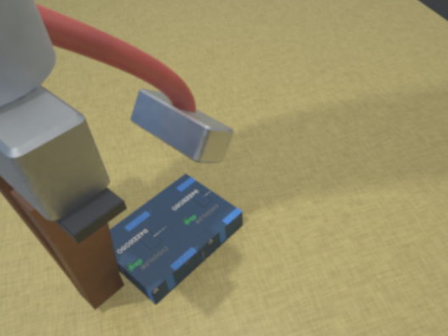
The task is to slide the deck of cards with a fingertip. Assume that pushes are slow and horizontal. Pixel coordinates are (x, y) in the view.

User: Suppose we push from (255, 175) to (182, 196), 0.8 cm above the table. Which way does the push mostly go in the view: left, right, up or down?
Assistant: left

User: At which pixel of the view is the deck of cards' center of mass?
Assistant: (172, 232)

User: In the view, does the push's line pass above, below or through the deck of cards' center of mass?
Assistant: Above it

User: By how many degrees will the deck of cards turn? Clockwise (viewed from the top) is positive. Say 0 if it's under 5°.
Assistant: -15
